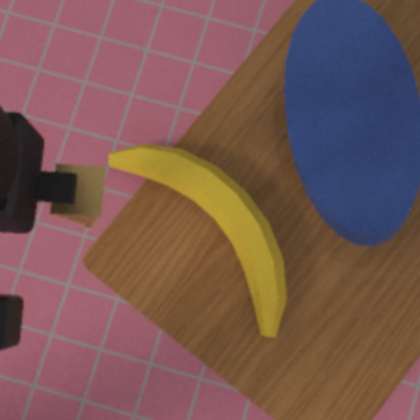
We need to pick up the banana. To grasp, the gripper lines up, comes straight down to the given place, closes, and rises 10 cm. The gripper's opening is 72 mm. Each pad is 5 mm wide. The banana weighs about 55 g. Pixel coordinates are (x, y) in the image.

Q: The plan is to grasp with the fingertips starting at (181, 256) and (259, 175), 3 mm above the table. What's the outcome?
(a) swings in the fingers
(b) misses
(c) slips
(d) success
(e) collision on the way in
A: d
